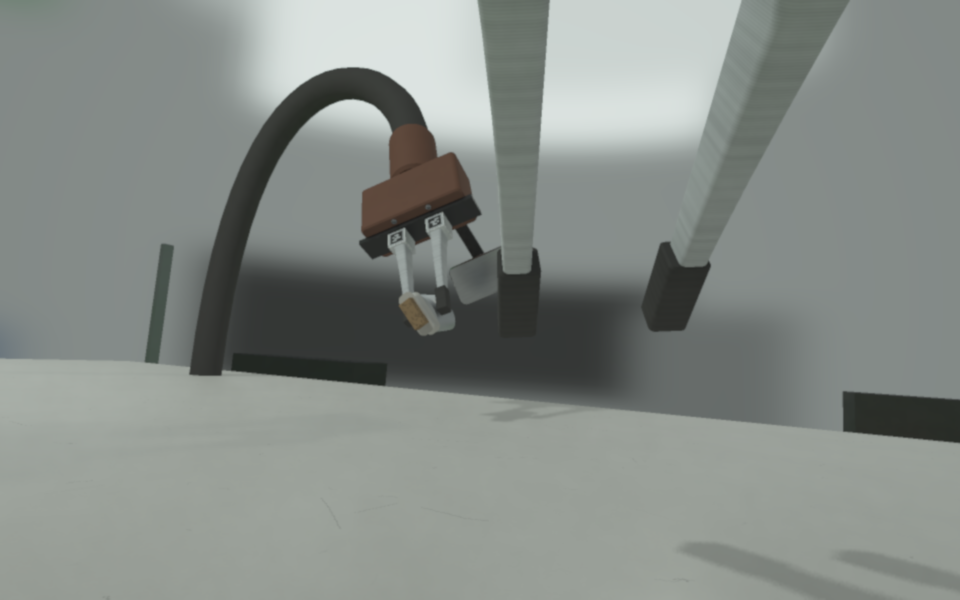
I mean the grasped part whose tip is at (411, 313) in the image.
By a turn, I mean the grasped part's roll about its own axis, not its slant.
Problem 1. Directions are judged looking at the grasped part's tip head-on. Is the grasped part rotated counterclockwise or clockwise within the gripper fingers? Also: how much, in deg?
16° counterclockwise
